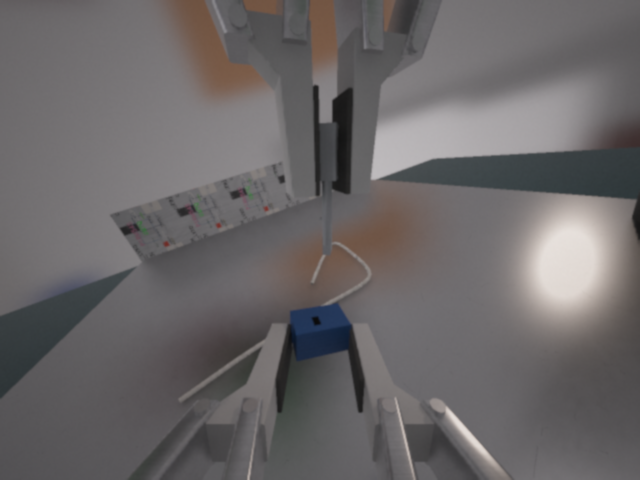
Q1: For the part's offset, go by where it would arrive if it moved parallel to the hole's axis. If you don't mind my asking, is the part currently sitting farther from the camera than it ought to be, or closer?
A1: closer

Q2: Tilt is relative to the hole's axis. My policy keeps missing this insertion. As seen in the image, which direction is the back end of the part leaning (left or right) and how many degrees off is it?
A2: Left, 2 degrees

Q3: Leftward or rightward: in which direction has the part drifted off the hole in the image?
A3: Rightward

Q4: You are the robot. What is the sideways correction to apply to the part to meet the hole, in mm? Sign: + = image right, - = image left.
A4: -4.2 mm

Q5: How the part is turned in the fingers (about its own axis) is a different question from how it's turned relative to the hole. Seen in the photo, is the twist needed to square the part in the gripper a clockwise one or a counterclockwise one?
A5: It's a counterclockwise twist.

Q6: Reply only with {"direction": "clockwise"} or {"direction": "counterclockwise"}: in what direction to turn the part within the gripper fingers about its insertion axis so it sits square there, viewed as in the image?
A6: {"direction": "counterclockwise"}

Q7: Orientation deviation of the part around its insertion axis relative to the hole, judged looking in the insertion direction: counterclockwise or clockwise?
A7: clockwise

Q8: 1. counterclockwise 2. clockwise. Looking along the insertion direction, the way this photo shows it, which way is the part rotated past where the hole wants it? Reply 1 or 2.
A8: 2
